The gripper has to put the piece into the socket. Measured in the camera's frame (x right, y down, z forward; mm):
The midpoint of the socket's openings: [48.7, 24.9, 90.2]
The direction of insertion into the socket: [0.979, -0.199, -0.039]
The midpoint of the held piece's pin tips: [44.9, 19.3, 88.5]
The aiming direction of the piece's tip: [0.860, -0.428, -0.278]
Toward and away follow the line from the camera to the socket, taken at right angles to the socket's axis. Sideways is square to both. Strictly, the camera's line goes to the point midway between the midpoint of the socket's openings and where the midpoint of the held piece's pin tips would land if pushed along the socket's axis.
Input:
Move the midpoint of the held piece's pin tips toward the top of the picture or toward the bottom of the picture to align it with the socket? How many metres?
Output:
0.0054 m down
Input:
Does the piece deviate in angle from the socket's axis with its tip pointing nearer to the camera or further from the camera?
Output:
Nearer
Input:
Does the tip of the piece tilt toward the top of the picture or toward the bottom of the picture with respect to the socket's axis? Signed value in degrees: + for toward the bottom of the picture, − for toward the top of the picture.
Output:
-9
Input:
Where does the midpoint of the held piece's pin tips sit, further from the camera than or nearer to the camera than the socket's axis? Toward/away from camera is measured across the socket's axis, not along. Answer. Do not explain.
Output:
Nearer
